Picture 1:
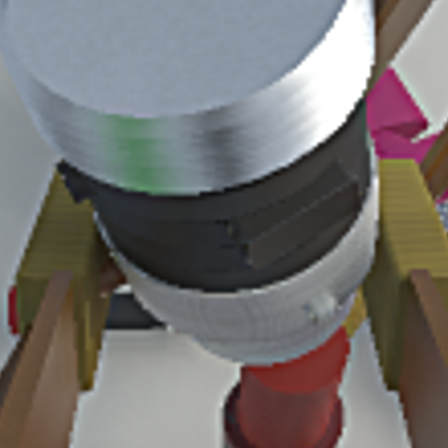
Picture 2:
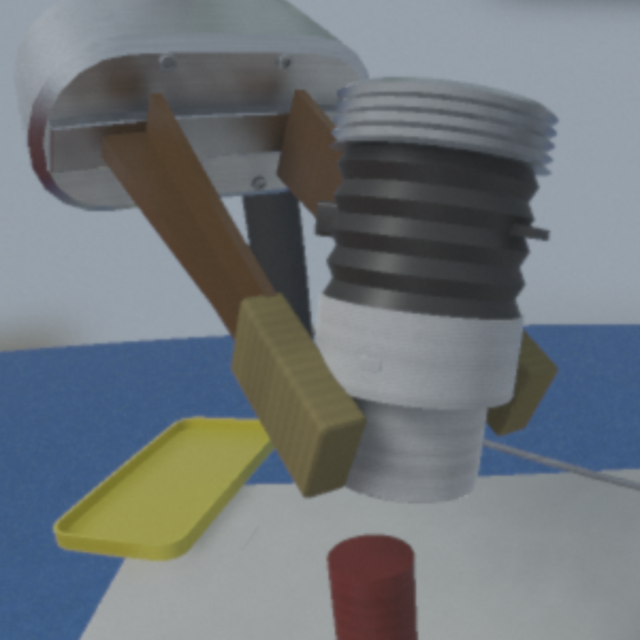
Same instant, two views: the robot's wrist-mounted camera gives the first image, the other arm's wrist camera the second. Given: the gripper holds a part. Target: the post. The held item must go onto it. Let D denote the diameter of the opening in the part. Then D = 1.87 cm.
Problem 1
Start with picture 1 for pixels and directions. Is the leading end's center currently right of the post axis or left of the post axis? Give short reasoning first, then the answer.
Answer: Leading end at (264, 282), post at (296, 346)
Gap along the axis ≈ 17.4 mm
Pushed straight on, it lands at (260, 327)
Its miss has a component of 38.5 px left
Scale that way ≈ 6.16 px/mm
Offset = 38.5 / 6.16 = 6.2 mm
Answer: Left
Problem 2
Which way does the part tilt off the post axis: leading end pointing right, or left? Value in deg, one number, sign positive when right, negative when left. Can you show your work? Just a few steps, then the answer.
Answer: Leading end at (264, 282)
50 mm back along its center line: (206, 86)
If it were straight, that would be at (280, 85)
The difference has a component of 73.3 px left
At about 8.93 px/mm, that's 73.3 / 8.93 = 8.2 mm
Its top leans asin(8.2 / 50) = 9° that way, so its leading end points right
Answer: 9
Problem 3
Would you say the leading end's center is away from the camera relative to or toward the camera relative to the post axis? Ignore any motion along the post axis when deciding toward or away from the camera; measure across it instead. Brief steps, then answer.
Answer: Picture 1: leading end at (264, 282), post at (296, 346)
Picture 2: leading end at (401, 474), post at (370, 556)
Let g be the gap along the axis, d the offset away from picture 1's camera, and s the offset to the right in picture 1
s ≈ -6.2 mm
In picture 1 it looks 9.1 mm out along the axis: 0.39 g + 0.92 d + 0.04 s = 9.1
In picture 2 it looks 14.7 mm out along the axis: 0.85 g - 0.48 d - 0.2 s = 14.7
Solving: g = 17.4 mm, d = 2.8 mm
Answer: Away
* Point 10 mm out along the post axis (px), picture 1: (300, 322)
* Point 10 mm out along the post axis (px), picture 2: (367, 511)
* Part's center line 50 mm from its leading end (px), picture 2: (435, 201)
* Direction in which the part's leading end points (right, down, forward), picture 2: [-0.13, 0.95, 0.27]
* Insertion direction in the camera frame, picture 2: [0.00, 0.93, 0.36]
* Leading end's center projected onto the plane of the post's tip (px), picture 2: (405, 554)
